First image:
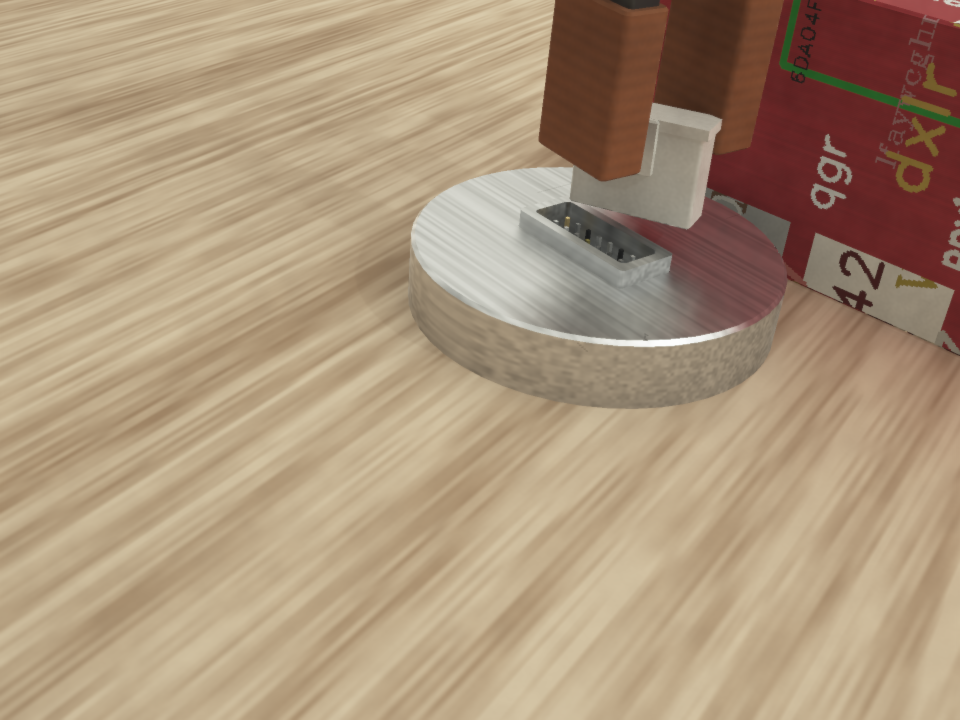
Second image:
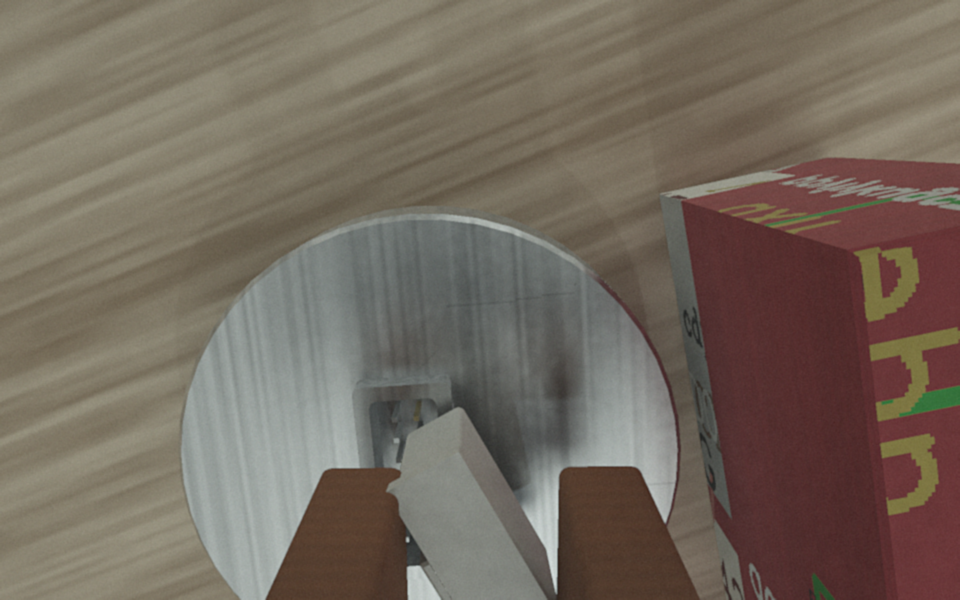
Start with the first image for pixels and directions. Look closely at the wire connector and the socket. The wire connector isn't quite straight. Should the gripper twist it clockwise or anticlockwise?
clockwise
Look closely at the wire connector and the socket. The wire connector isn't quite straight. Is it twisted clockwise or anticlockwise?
anticlockwise
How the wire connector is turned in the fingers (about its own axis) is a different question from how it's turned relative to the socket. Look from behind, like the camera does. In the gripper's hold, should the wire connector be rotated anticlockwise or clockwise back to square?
It should be rotated clockwise by 29 degrees.
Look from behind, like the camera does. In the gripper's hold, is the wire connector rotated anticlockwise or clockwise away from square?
It's rotated anticlockwise by 29 degrees.
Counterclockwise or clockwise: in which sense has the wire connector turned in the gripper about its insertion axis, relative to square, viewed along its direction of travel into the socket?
Counterclockwise
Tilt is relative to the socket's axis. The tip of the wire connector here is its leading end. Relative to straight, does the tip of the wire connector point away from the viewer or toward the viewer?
toward
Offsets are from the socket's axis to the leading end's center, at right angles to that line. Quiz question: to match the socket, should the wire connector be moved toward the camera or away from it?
Toward it
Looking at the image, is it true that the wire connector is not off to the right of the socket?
No
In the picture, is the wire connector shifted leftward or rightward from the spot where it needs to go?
It's shifted rightward.
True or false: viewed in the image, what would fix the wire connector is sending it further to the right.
False
